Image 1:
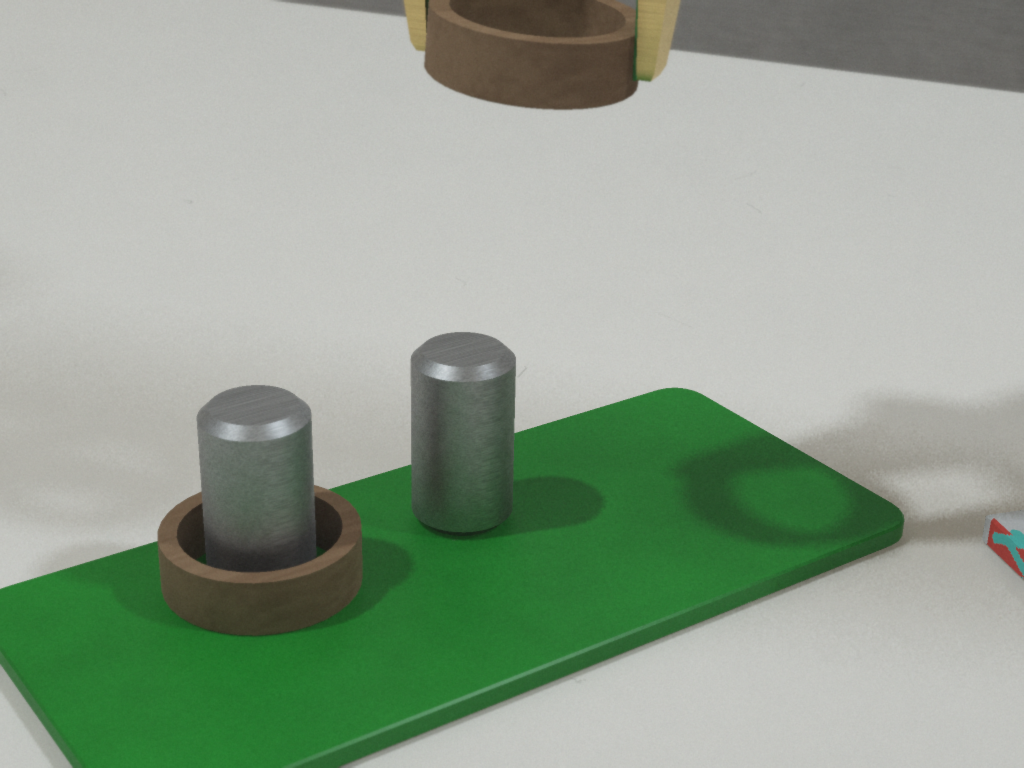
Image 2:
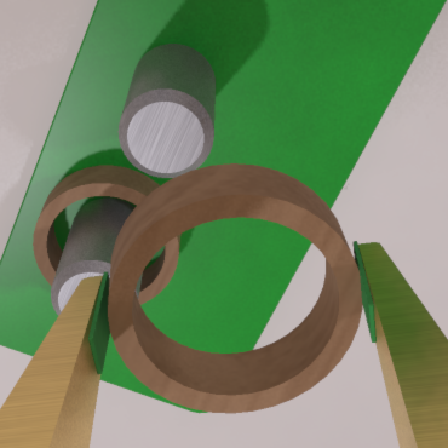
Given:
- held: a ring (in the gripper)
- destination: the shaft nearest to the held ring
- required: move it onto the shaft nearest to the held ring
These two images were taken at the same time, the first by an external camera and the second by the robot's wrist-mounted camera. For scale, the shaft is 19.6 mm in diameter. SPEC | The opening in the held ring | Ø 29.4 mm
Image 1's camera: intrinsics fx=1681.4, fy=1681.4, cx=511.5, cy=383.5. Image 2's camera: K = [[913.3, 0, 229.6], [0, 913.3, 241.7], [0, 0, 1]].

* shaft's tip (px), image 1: [463, 349]
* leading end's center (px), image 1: [531, 74]
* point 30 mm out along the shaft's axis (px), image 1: [464, 195]
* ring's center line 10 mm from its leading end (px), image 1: [537, 16]
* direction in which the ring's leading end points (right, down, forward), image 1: [-0.10, 0.88, 0.46]
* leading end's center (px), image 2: [230, 273]
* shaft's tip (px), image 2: [165, 138]
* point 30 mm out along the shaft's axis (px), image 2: [155, 202]
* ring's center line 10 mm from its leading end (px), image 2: [236, 307]
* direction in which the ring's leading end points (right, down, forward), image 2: [-0.08, -0.46, 0.88]
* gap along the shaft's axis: 54.0 mm
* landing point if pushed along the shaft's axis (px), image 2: [229, 138]
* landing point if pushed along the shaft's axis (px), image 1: [523, 366]
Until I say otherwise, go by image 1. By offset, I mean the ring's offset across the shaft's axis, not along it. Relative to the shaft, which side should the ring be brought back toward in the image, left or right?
Left
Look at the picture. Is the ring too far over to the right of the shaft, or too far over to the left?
right
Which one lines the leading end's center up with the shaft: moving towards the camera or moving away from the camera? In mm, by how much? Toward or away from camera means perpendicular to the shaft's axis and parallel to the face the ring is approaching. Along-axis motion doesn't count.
away, 6.9 mm
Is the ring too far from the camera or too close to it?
Too close to the camera, by 6.9 mm.
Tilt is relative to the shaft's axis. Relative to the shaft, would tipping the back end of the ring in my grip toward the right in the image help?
No
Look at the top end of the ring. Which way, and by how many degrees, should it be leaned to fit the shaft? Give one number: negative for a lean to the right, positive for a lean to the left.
+4°
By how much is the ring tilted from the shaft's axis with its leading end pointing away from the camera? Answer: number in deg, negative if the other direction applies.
2
